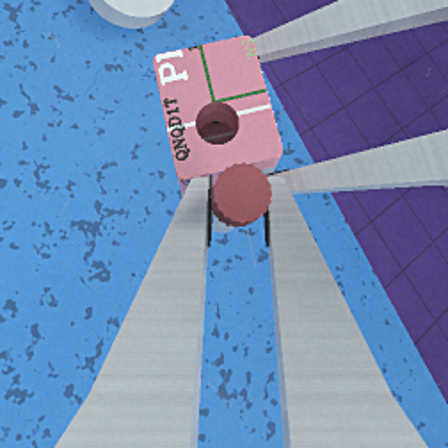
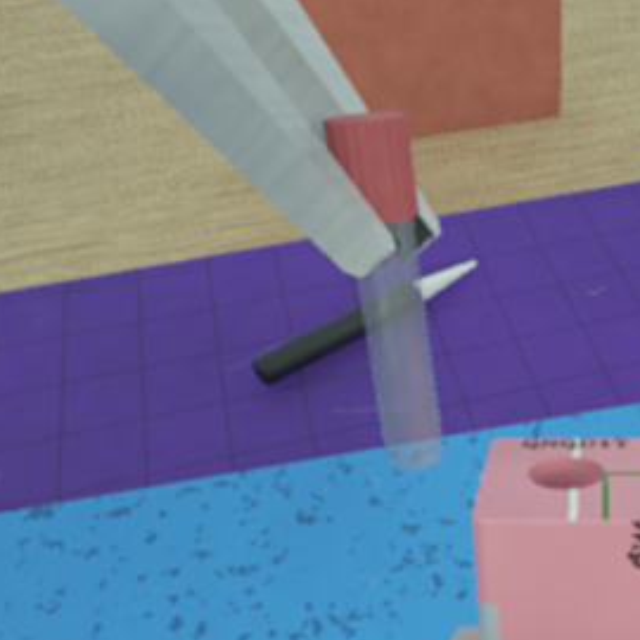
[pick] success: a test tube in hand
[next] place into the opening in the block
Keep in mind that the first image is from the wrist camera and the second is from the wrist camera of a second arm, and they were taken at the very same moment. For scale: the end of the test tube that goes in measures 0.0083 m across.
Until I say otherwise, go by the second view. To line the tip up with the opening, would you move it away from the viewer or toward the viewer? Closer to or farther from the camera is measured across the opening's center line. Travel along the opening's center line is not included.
toward
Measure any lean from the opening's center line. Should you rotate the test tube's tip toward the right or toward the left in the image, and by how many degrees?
Toward the left, 3°
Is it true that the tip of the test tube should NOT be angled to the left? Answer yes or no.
no
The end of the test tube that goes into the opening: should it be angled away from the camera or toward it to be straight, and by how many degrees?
Toward the camera, 2°
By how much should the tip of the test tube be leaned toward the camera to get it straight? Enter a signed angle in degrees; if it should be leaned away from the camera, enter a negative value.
2°
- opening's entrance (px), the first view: (217, 123)
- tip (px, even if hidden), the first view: (222, 215)
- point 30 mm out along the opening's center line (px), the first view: (219, 89)
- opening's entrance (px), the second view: (566, 472)
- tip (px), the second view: (416, 458)
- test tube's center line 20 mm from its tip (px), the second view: (397, 331)
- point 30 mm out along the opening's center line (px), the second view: (563, 267)
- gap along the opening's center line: 0.0004 m
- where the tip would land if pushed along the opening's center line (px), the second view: (416, 461)
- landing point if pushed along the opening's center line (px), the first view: (222, 215)
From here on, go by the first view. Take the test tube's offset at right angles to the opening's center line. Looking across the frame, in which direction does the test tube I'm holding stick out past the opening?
To the right.
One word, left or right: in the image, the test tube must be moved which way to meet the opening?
left
